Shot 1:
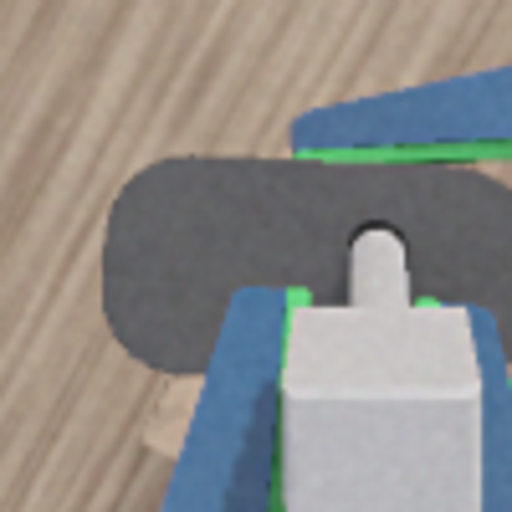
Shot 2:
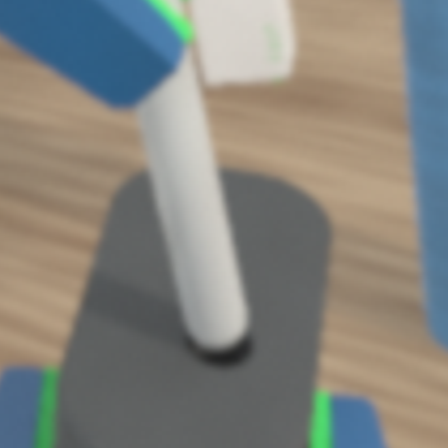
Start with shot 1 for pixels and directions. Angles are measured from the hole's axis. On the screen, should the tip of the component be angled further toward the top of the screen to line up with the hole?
No
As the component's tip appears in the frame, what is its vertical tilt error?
Tip tilted up
